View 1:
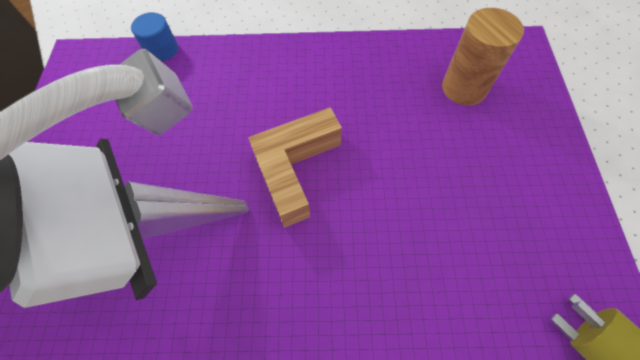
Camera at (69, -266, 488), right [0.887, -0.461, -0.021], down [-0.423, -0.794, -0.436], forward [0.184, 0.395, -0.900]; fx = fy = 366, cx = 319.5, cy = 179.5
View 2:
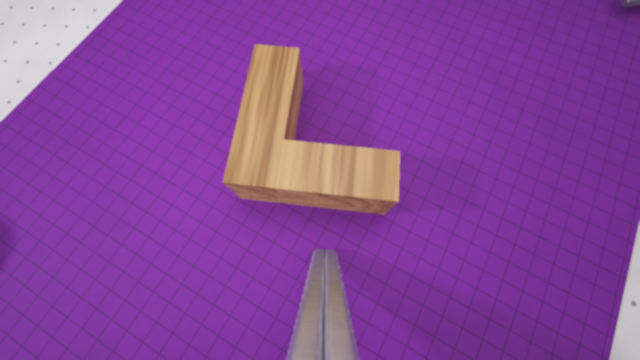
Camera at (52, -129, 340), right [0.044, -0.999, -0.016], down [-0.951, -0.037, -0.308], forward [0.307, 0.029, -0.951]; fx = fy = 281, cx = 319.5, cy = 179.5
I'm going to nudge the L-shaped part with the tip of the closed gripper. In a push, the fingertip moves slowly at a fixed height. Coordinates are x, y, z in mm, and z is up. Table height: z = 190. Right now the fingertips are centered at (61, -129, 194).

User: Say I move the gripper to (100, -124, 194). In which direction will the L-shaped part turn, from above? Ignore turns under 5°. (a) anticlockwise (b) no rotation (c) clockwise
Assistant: a
